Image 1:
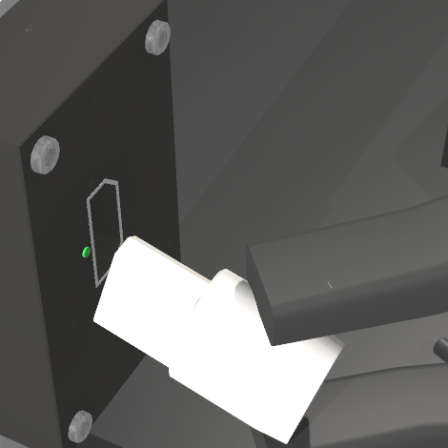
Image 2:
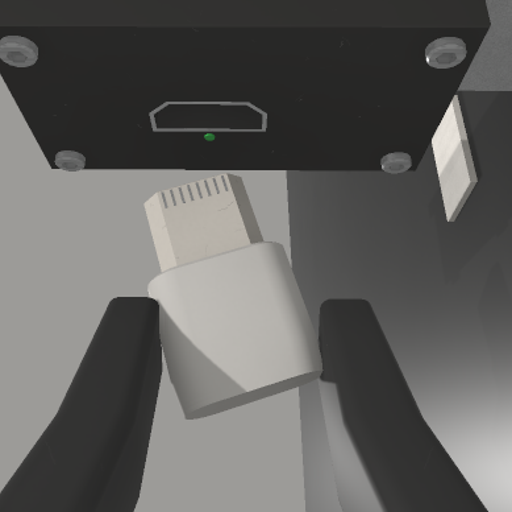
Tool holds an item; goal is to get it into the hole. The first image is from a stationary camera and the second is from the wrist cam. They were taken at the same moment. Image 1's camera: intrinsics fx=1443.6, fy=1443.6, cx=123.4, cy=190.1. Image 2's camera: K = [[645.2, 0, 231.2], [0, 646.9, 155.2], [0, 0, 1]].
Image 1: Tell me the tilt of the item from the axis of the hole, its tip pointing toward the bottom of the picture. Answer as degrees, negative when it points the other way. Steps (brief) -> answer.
Tip at (114, 273)
30 mm back along its center line: (264, 364)
If it were straight, that would be at (270, 332)
The difference has a component of 33.4 px toward the bottom of the picture
At about 6.02 px/mm, that's 33.4 / 6.02 = 5.5 mm
Its back end leans asin(5.5 / 30) = 11° that way, so its tip points toward the top of the picture
Answer: -11
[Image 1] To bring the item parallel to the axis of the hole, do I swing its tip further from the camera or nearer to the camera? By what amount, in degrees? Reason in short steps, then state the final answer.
If it were straight, the item would be seen about 66° from end-on
It's seen about 80° from end-on
Its back end leans 80 - 66 = 14° further from the camera, so its tip points nearer to the camera
Answer: further, 14 deg
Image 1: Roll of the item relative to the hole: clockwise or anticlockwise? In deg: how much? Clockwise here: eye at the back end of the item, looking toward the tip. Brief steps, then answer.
Across its tip, its midline runs from (103, 288) to (126, 259)
Matched to the hole, that would run from (103, 288) to (126, 259)
So it's rolled about 0°
Answer: 0 deg
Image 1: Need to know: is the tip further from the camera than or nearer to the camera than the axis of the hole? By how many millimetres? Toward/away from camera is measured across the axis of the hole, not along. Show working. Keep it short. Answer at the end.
Image 1: tip at (114, 273), hole at (106, 228)
Image 2: tip at (192, 191), hole at (208, 116)
Let g be the gap along the axis, d the offset away from image 1's camera, and s the offset downward in image 1
s ≈ 7.0 mm
In image 1 it looks 4.1 mm out along the axis: 0.9 g + 0.43 d - 0.01 s = 4.1
In image 2 it looks 14.6 mm out along the axis: 0.85 g - 0.37 d + 0.38 s = 14.6
Solving: g = 9.6 mm, d = -10.3 mm
Answer: nearer, 10.3 mm
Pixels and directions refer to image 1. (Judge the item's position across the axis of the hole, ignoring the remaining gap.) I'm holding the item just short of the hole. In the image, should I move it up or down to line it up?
up
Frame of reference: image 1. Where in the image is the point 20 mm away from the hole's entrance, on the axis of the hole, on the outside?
(202, 262)
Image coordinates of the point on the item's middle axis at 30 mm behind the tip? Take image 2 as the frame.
(238, 338)
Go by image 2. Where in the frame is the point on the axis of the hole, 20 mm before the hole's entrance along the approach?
(205, 215)
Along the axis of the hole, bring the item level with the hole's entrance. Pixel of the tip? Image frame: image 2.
(194, 148)
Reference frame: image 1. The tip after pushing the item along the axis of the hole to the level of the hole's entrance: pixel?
(68, 256)
